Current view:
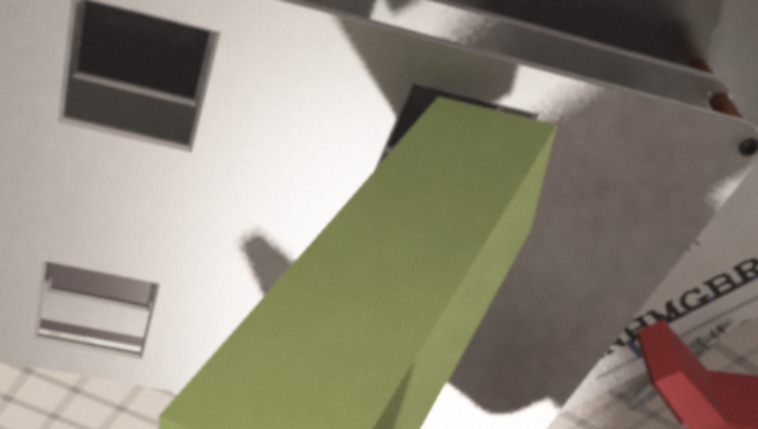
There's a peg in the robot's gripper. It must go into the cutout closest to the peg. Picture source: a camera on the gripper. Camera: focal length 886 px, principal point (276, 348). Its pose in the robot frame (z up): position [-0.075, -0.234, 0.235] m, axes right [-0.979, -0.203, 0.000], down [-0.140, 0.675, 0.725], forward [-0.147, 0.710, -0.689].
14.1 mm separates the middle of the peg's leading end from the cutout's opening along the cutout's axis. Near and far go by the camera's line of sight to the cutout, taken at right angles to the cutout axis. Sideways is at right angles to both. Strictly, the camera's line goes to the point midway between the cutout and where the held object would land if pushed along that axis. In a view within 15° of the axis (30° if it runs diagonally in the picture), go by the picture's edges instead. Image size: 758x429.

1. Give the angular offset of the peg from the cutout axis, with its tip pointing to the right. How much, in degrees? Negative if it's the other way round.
23

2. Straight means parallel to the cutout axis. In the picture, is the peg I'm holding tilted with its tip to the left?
No

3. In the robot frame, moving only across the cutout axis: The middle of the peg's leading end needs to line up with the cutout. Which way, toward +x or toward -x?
+x

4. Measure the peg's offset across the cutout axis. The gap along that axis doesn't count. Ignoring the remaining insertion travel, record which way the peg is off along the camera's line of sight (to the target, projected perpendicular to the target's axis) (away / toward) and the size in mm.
Toward, 4.2 mm

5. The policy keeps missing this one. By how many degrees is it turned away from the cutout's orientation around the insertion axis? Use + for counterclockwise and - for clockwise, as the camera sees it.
15°

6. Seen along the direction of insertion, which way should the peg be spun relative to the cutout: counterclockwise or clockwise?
It should be spun clockwise.

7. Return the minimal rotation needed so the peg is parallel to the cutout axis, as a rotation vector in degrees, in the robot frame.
[0, -28, 0]

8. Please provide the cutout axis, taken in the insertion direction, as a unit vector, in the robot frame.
[0.00, 0.00, -1.00]

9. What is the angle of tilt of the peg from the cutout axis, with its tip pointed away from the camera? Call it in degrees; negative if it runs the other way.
16

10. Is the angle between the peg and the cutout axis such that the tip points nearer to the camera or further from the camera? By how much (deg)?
further, 16 degrees

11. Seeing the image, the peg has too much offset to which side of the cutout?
The right
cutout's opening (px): (448, 154)
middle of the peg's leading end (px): (485, 164)
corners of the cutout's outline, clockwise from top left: (413, 85), (534, 116), (479, 215), (369, 190)
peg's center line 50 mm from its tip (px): (410, 273)
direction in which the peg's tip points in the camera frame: [0.46, -0.58, 0.68]
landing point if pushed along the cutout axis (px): (476, 131)
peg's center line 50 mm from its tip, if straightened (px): (526, 310)
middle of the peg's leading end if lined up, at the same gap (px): (456, 187)
